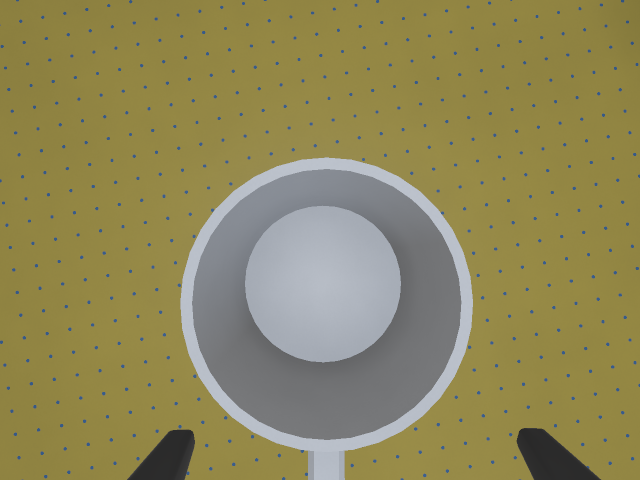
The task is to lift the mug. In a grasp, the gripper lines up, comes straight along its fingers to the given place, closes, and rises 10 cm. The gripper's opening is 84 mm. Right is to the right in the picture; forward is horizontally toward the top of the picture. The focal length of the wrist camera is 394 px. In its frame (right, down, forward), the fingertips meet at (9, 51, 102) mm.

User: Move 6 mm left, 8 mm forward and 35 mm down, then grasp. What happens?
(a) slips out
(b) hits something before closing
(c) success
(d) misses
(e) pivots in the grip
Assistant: c

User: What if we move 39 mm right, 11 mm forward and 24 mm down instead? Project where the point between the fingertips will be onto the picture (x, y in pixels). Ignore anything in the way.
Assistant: (468, 367)

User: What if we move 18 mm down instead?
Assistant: (350, 410)
